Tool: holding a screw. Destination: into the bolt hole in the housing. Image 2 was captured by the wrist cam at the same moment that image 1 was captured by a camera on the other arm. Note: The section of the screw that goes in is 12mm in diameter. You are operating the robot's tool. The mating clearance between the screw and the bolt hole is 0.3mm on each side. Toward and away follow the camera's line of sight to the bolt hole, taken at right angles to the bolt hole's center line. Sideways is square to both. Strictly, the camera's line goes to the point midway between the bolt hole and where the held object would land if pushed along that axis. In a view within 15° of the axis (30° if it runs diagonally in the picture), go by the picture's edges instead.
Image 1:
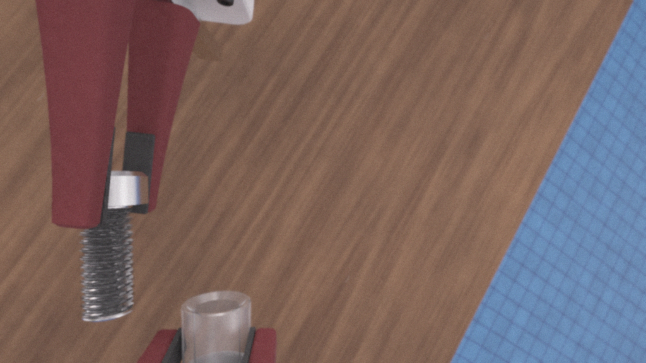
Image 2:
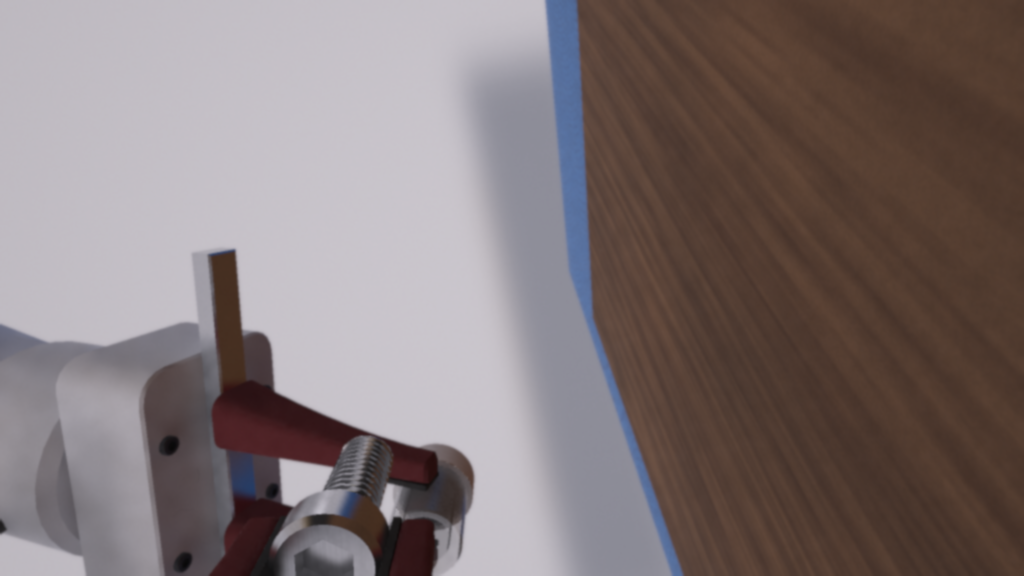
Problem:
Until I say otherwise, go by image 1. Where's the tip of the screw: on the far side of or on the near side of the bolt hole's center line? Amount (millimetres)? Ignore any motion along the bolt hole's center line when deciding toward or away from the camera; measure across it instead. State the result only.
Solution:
2.0 mm to the near side
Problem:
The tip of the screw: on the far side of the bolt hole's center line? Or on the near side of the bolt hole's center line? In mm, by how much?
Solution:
2.0 mm to the near side
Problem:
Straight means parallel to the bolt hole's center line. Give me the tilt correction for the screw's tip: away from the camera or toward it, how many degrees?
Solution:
Away from the camera, 2.3°
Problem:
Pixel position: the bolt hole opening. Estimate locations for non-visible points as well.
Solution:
(216, 301)
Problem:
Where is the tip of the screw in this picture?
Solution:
(108, 313)
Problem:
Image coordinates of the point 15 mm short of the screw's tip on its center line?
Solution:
(107, 252)
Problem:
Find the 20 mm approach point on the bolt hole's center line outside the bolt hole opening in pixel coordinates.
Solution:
(216, 231)
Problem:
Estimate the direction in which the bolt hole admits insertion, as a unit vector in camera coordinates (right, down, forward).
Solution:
[0.00, 1.00, 0.03]
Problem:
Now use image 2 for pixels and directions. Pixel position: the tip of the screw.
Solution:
(367, 458)
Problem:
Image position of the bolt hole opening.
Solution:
(422, 545)
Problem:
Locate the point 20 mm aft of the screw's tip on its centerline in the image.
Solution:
(346, 512)
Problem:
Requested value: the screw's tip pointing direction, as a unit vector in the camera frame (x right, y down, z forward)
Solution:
[-0.06, -0.21, 0.98]
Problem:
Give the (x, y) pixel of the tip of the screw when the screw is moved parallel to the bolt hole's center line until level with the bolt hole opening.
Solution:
(369, 454)
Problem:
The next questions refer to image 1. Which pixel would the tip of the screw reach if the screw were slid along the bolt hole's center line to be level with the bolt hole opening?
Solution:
(108, 320)
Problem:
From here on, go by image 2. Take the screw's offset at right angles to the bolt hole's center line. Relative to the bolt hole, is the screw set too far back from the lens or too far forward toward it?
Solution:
Too far forward toward the lens, 19.3 mm.
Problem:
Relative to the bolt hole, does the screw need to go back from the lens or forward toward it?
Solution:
Back from the lens, 19.3 mm.
